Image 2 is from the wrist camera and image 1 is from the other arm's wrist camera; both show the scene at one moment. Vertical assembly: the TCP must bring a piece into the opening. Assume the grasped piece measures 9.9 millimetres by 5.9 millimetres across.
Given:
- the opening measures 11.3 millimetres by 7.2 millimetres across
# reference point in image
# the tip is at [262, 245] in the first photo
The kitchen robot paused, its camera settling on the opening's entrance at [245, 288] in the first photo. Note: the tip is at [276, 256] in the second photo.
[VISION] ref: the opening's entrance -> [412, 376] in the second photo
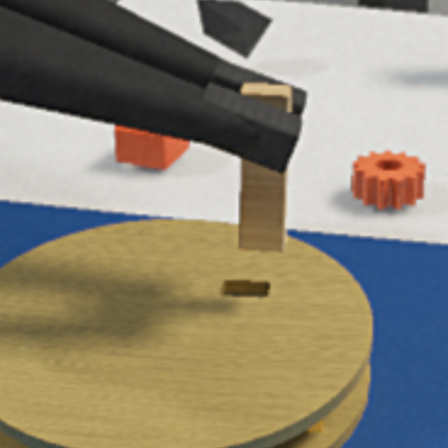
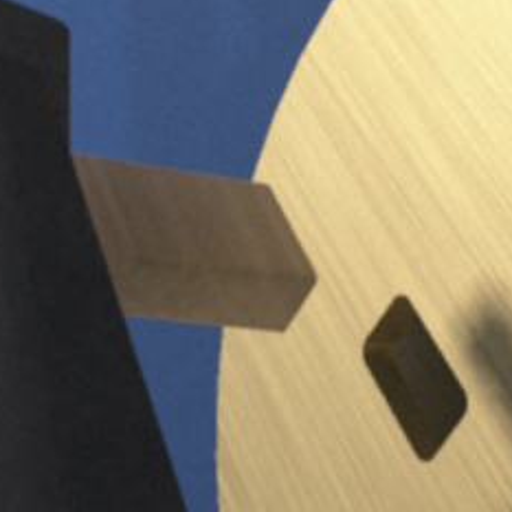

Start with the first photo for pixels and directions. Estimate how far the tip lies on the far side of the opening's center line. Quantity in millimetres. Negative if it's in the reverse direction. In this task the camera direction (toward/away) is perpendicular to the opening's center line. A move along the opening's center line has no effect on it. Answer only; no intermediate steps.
-6.4
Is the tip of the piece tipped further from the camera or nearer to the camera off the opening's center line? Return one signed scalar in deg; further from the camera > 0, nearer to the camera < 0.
-1
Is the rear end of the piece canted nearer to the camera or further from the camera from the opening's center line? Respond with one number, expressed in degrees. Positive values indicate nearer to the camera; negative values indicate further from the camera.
-1
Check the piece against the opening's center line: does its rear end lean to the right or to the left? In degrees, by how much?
right, 2 degrees
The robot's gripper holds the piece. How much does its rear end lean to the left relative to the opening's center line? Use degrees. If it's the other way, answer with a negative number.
-2
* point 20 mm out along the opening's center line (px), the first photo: [243, 211]
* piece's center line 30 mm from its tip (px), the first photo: [265, 115]
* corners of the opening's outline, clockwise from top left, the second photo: [402, 286], [473, 404], [424, 470], [357, 350]
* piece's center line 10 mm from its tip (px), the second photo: [166, 241]
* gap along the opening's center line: 14.9 mm
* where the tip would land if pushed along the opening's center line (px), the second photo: [422, 275]
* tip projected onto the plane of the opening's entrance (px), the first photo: [262, 303]
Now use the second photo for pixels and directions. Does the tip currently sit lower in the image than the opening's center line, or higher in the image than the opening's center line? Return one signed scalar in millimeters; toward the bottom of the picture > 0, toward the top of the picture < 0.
-7.4
